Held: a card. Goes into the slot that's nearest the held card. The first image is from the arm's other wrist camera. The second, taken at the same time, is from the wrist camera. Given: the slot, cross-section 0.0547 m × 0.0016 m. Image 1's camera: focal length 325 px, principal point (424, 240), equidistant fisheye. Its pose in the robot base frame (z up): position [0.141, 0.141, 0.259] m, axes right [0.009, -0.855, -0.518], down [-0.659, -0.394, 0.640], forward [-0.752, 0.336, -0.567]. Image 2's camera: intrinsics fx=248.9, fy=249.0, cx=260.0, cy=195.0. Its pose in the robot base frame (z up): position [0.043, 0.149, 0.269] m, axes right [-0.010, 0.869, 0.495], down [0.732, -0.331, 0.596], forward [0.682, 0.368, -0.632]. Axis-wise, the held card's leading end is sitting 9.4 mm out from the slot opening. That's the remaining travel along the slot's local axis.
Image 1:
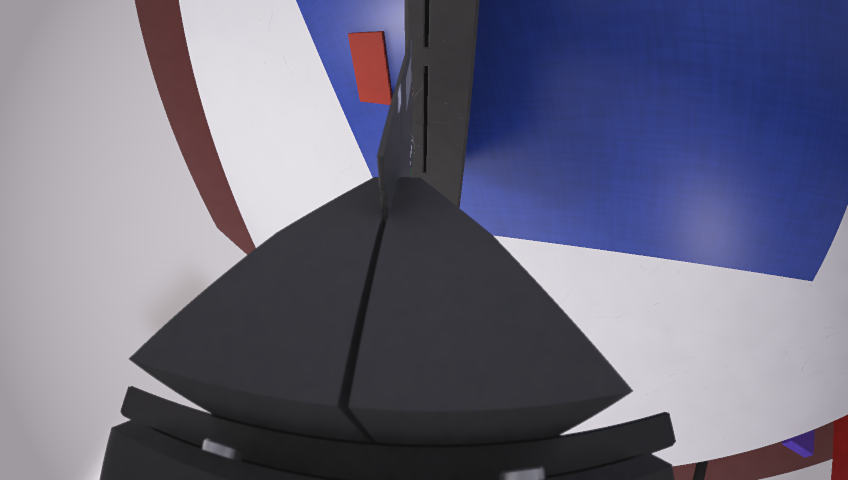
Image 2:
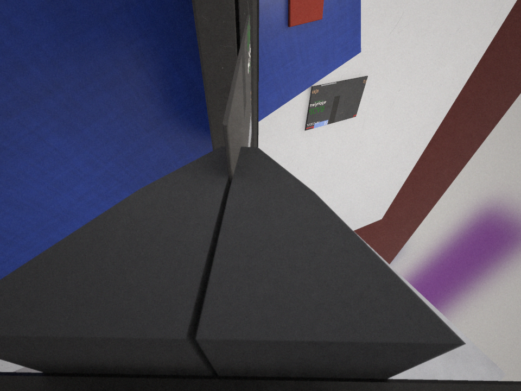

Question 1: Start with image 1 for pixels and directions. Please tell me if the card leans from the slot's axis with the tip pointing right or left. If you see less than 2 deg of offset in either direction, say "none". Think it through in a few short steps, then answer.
Tip at (411, 104)
50 mm back along its center line: (402, 173)
If it were straight, that would be at (397, 180)
The difference has a component of 4.2 px right
At about 3.65 px/mm, that's 4.2 / 3.65 = 1.2 mm
Its rear end leans asin(1.2 / 50) = 1° that way, so its tip points left
Answer: none
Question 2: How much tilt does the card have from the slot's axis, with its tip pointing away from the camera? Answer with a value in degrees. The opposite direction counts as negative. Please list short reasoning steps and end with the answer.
Tip at (411, 104)
50 mm back along its center line: (402, 173)
If it were straight, that would be at (397, 180)
The difference has a component of 7.6 px closer to the camera
At about 2.86 px/mm, that's 7.6 / 2.86 = 2.7 mm
Its rear end leans asin(2.7 / 50) = 3° that way, so its tip points farther from the camera
Answer: 3
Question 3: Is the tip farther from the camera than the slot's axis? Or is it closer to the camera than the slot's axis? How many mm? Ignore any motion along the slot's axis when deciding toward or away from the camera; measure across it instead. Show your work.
Image 1: tip at (411, 104), slot at (425, 124)
Image 2: tip at (250, 82), slot at (238, 44)
Let g be the gap along the axis, d the offset away from image 1's camera, and s the offset to the right in image 1
s ≈ -7.0 mm
In image 1 it looks -7.7 mm out along the axis: 0.48 g + 0.88 d + 0.04 s = -7.7
In image 2 it looks 13.8 mm out along the axis: 0.21 g - 0.96 d + 0.16 s = 13.8
Solving: g = 9.3 mm, d = -13.5 mm
Answer: closer, 13.5 mm
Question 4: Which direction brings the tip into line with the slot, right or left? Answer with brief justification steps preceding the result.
Tip at (411, 104), slot at (425, 124)
Gap along the axis ≈ 9.4 mm
Pushed straight in, it lands at (412, 95)
Its miss has a component of 16.1 px left
Scale that way ≈ 2.31 px/mm
Offset = 16.1 / 2.31 = 7.0 mm
Answer: right
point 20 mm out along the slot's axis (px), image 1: (423, 147)
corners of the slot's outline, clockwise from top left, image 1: (424, 68), (428, 68), (426, 171), (423, 171)
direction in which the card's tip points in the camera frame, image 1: [0.01, -0.72, 0.70]
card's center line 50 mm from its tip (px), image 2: (243, 140)
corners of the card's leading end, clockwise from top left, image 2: (247, 18), (249, 18), (251, 129), (250, 129)
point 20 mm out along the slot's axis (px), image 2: (236, 55)
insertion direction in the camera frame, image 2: [-0.02, -0.68, 0.73]
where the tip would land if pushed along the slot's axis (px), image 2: (250, 76)
